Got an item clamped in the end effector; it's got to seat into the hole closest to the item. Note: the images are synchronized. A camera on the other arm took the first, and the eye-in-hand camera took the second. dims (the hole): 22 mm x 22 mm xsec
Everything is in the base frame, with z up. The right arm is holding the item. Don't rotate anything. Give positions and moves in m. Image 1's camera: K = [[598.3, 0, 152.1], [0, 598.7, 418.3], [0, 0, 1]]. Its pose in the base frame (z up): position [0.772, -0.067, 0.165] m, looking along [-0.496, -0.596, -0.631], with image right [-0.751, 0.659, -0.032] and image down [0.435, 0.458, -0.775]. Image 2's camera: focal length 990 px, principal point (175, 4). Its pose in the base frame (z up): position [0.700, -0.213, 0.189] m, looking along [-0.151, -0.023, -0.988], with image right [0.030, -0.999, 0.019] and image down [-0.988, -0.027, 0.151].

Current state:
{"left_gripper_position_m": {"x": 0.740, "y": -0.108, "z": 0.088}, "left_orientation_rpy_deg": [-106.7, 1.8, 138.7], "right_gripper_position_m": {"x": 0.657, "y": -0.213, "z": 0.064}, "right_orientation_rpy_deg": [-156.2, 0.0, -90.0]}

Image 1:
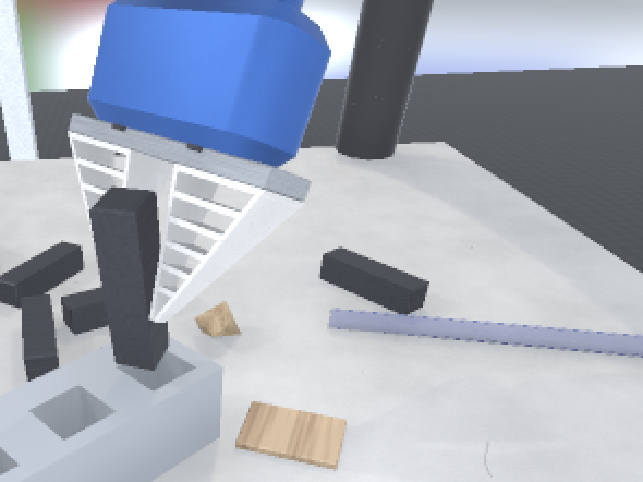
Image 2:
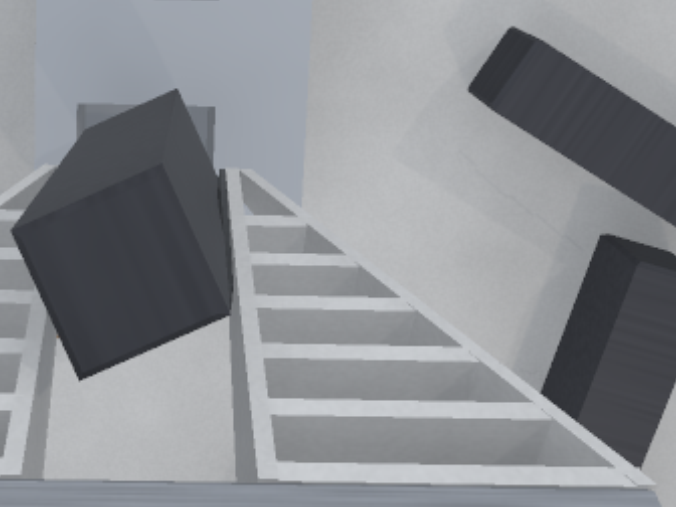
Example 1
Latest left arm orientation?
[-106.7, 1.8, 138.7]
